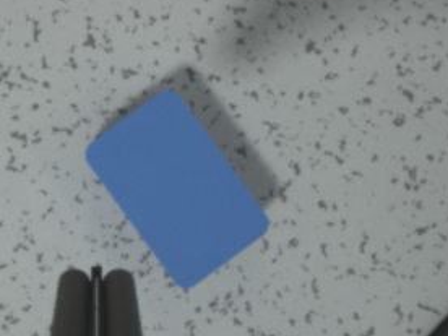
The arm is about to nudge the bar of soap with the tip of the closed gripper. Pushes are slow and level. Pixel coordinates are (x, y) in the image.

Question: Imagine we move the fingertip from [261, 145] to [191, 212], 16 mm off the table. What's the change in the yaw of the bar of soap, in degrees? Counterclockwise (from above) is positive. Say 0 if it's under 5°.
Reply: -36
